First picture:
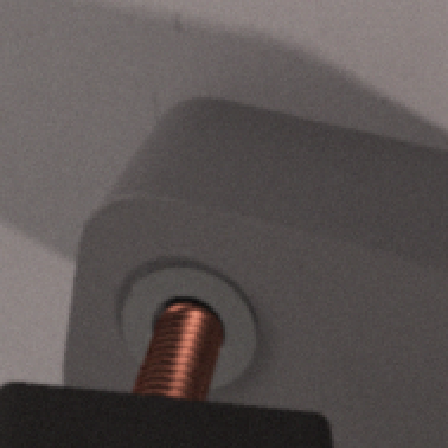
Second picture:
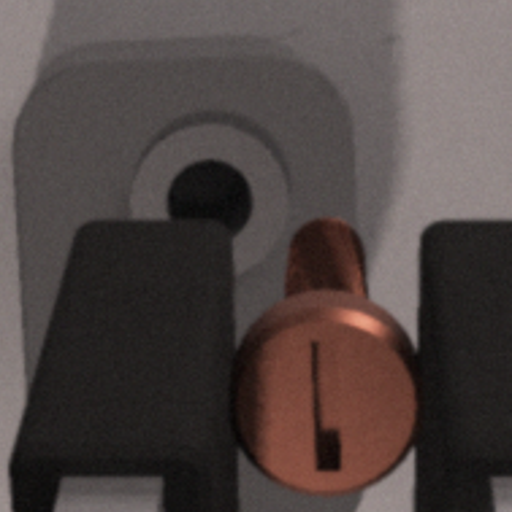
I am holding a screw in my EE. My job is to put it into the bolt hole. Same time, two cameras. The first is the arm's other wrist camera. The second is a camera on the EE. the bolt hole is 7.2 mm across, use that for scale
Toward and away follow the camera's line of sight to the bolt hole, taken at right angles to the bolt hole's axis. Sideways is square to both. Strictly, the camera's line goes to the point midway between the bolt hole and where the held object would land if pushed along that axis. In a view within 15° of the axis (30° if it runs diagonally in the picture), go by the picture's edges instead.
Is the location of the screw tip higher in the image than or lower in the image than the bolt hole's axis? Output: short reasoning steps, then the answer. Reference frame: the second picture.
Tip at (326, 253), bolt hole at (209, 202)
Gap along the axis ≈ 13.3 mm
Pushed straight in, it lands at (308, 224)
Its miss has a component of 23.8 px toward the bottom of the picture
Scale that way ≈ 11.76 px/mm
Offset = 23.8 / 11.76 = 2.0 mm
Answer: lower

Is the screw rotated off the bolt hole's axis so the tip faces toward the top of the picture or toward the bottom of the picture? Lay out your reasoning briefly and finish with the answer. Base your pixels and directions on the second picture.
Tip at (326, 253)
30 mm back along its center line: (326, 378)
If it were straight, that would be at (384, 344)
The difference has a component of 33.7 px toward the bottom of the picture
At about 16.33 px/mm, that's 33.7 / 16.33 = 2.1 mm
Its tail end leans asin(2.1 / 30) = 4° that way, so its tip points toward the top of the picture
Answer: up

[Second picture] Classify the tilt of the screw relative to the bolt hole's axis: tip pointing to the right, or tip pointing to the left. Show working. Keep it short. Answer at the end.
Tip at (326, 253)
30 mm back along its center line: (326, 378)
If it were straight, that would be at (384, 344)
The difference has a component of 57.1 px to the left
At about 16.59 px/mm, that's 57.1 / 16.59 = 3.4 mm
Its tail end leans asin(3.4 / 30) = 7° that way, so its tip points to the right
Answer: right

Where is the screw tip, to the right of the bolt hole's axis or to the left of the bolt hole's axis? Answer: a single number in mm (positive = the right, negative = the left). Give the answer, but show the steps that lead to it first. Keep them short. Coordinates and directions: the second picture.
Tip at (326, 253), bolt hole at (209, 202)
Gap along the axis ≈ 13.3 mm
Pushed straight in, it lands at (308, 224)
Its miss has a component of 98.2 px to the right
Scale that way ≈ 11.93 px/mm
Offset = 98.2 / 11.93 = 8.2 mm
Answer: 8.2

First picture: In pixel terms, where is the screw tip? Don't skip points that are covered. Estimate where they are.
(190, 331)

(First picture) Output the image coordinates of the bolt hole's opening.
(188, 329)

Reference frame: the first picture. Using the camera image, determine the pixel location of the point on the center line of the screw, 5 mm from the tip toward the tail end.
(178, 367)

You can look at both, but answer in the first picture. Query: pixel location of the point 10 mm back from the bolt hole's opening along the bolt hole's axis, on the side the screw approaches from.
(160, 384)

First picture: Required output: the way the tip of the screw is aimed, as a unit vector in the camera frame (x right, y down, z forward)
[0.23, -0.46, 0.86]

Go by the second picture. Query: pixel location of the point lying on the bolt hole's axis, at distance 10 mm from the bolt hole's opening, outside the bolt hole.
(216, 222)

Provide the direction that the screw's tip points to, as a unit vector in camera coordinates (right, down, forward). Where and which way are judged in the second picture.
[0.00, -0.16, 0.99]

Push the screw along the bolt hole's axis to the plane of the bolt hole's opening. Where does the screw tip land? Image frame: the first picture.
(224, 261)
